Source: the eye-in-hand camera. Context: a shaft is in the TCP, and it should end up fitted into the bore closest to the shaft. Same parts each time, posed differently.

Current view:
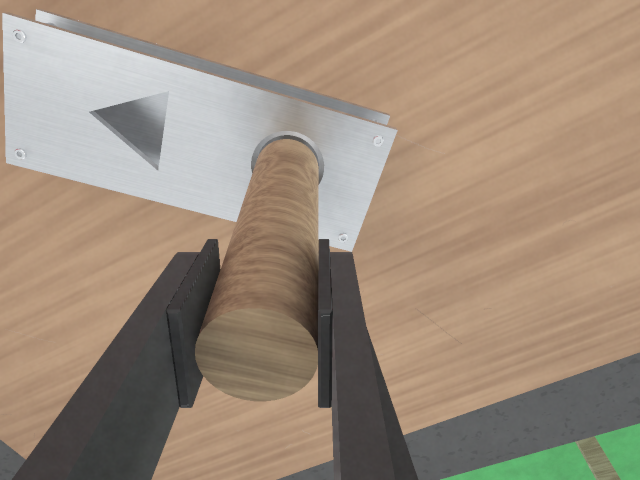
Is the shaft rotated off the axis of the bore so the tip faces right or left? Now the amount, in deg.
0°
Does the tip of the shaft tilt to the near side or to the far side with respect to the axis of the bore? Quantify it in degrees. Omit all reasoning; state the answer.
0°
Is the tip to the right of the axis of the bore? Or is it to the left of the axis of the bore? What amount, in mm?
0.0 mm
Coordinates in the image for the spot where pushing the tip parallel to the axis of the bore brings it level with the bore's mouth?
(287, 166)
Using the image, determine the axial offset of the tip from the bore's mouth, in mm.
2.9 mm

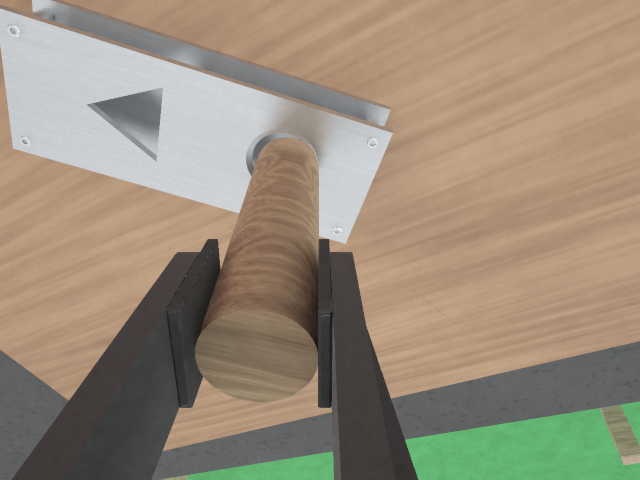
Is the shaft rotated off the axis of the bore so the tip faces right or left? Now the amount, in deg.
left, 2°
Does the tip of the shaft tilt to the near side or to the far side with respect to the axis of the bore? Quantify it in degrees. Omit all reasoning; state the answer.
far side, 9°
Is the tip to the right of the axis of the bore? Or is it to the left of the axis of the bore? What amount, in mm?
right, 2.5 mm
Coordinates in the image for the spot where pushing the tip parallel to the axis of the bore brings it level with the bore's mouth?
(289, 162)
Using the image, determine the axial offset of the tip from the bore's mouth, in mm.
3.9 mm

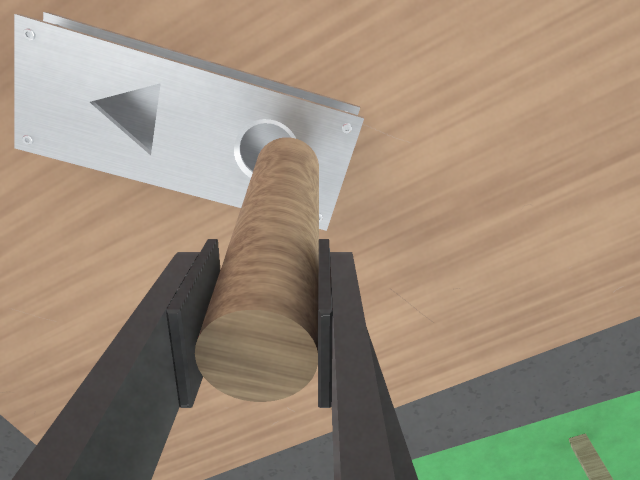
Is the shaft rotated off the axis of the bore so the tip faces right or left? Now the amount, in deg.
left, 1°
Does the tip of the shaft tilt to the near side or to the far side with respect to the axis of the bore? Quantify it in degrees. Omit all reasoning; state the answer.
near side, 2°
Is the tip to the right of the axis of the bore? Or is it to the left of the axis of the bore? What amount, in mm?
right, 9.4 mm
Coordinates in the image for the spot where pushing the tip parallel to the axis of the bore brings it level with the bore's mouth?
(291, 147)
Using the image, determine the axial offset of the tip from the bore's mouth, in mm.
25.6 mm
